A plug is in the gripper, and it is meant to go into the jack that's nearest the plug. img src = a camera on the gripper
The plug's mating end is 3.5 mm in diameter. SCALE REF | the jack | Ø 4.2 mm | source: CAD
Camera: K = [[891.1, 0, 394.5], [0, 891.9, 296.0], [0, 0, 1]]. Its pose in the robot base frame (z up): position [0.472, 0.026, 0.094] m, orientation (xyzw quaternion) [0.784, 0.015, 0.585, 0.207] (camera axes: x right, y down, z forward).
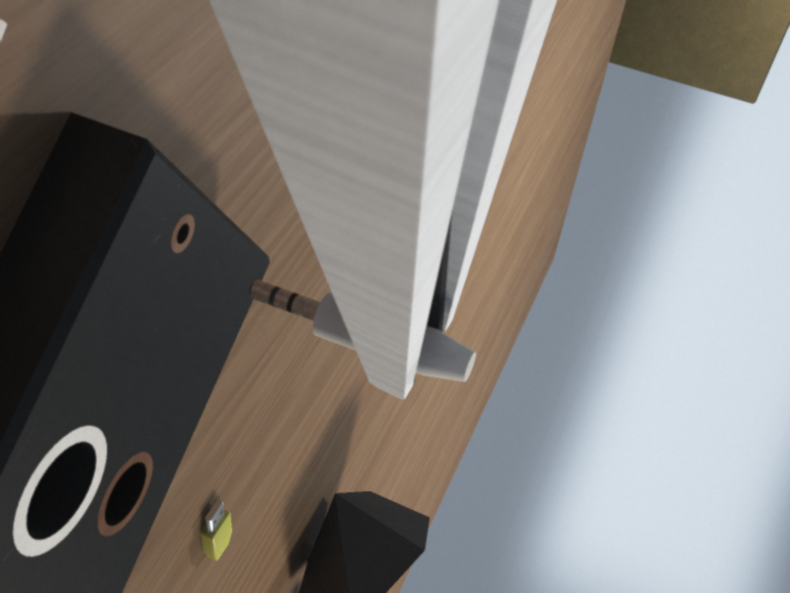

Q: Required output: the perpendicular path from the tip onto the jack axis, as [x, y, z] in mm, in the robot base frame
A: [5.3, 3.0, 0.0]

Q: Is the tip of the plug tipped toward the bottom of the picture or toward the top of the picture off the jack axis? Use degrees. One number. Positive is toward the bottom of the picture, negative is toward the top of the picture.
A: 1

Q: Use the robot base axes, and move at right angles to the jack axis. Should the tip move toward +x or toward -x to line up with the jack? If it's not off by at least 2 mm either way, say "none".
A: +x

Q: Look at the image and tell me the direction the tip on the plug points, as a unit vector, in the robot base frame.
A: [0.03, -0.03, -1.00]

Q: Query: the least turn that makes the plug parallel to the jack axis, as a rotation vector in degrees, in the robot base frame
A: [2, 1, 0]

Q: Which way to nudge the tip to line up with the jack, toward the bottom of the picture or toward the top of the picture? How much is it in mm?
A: 4.7 mm up

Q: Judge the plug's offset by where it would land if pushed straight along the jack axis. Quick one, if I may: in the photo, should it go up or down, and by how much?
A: Up, 4.7 mm

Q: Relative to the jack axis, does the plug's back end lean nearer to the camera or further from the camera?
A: nearer

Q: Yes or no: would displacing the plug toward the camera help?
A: No
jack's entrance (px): (182, 233)
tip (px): (252, 288)
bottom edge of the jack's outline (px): (178, 244)
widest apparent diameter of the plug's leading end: 14 px
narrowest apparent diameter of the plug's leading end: 6 px
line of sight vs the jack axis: 63 degrees
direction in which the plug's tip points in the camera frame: [-0.91, -0.32, 0.26]
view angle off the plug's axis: 66 degrees
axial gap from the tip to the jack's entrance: 18.3 mm
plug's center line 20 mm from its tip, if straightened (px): (355, 328)
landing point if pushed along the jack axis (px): (163, 253)
